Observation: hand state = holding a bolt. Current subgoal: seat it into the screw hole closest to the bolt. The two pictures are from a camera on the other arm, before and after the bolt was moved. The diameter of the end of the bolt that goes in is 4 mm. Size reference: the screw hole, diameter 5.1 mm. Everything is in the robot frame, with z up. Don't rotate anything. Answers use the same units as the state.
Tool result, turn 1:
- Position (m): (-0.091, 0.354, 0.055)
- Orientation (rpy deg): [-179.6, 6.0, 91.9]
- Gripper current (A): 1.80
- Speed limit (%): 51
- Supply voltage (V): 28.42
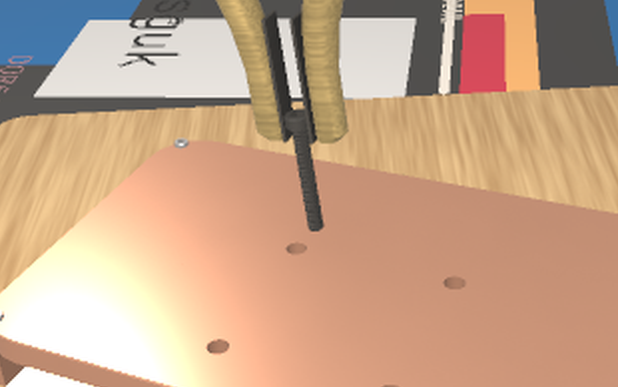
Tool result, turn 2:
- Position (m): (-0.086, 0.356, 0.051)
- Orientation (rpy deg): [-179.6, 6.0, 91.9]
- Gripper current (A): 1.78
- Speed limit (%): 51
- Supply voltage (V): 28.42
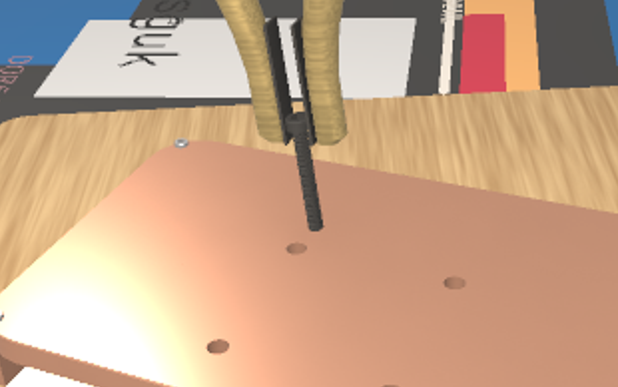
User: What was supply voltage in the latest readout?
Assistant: 28.42 V

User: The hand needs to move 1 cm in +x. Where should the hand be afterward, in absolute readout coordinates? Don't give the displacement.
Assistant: (-0.076, 0.356, 0.051)
